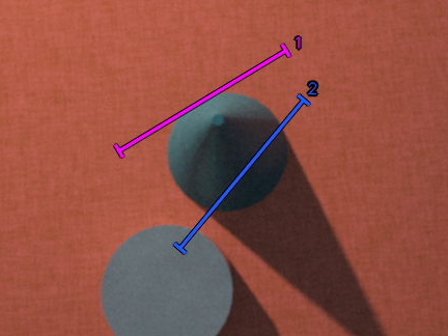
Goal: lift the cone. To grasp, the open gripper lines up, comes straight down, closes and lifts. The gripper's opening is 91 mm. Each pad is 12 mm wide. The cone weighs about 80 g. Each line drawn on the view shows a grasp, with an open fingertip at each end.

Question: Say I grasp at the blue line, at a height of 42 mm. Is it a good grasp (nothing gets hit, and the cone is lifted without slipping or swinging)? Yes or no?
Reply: No
